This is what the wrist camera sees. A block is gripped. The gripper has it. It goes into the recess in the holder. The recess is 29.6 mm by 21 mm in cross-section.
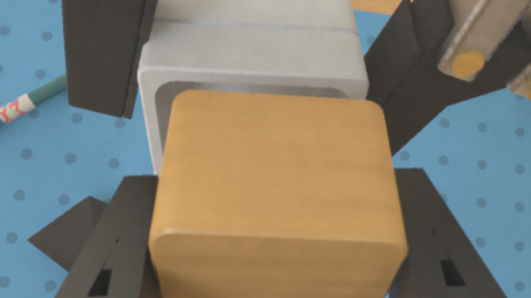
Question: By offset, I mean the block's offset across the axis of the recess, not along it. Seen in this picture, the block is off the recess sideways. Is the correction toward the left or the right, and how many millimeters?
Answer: Toward the left, 3.5 mm
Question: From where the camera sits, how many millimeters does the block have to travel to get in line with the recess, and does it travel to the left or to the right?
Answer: 3.5 mm, to the left
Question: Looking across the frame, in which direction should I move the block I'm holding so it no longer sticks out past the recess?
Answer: To the left.
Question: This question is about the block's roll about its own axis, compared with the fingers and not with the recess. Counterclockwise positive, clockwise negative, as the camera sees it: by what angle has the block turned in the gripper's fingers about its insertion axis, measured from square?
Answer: -5.1°
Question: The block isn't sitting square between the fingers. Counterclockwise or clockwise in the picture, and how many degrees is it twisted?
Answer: Clockwise, 5.1°
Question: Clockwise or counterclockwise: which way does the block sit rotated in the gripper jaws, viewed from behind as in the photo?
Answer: Clockwise
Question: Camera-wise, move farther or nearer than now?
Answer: Farther
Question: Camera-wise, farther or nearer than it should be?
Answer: Nearer
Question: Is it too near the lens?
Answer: Yes
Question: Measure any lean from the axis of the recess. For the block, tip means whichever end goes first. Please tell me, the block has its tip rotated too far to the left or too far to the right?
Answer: Too far to the right.
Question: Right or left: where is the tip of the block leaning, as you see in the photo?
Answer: right
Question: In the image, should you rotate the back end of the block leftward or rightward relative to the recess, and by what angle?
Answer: Rightward, 1.6°
